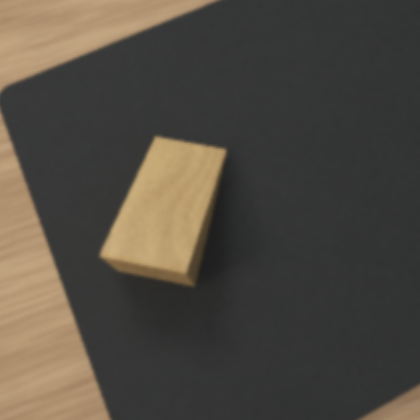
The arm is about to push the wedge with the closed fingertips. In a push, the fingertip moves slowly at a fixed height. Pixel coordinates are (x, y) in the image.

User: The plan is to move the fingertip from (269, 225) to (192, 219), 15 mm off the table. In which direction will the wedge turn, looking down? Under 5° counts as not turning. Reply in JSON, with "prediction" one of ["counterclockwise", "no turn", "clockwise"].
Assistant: {"prediction": "no turn"}
